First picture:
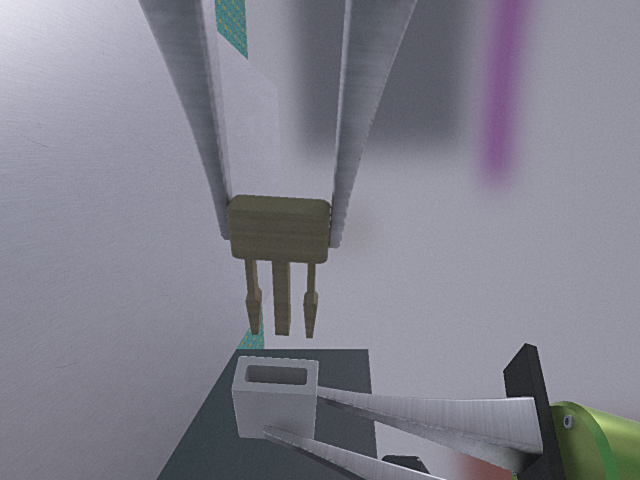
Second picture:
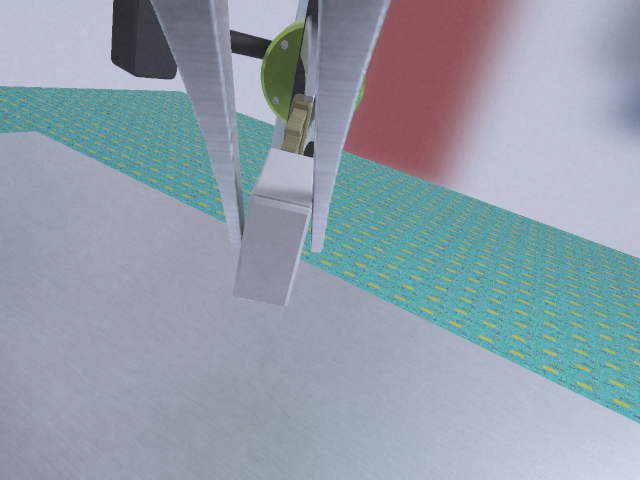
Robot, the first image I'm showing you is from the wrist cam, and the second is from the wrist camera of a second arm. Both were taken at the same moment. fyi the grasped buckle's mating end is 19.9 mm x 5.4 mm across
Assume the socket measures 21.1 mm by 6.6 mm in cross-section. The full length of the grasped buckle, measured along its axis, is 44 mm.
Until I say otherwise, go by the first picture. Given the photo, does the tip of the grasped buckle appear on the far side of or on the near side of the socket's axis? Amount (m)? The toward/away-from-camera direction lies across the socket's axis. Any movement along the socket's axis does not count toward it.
Near side, 0.002 m
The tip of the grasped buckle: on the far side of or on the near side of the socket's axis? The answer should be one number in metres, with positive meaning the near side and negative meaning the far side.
0.002
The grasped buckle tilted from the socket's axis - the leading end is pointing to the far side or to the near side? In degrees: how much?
Near side, 1.8°
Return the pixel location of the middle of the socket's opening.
x=276, y=374
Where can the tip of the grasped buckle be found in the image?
x=283, y=329
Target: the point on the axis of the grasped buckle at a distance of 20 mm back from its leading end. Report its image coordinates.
x=281, y=280
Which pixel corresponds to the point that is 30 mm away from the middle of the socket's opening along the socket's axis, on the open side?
x=273, y=317
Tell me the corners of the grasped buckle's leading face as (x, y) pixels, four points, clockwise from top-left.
x=254, y=320, x=314, y=324, x=312, y=338, x=251, y=334
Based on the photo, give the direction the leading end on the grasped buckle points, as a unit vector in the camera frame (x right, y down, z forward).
[-0.04, 0.80, 0.60]
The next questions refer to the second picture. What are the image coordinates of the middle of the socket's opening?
x=283, y=196
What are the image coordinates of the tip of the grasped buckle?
x=287, y=154
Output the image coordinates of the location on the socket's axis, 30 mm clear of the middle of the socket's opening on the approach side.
x=292, y=160
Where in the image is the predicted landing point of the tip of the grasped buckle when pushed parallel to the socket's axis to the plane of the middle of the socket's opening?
x=279, y=186
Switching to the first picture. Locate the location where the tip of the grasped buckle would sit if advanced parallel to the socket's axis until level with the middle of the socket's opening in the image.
x=284, y=380
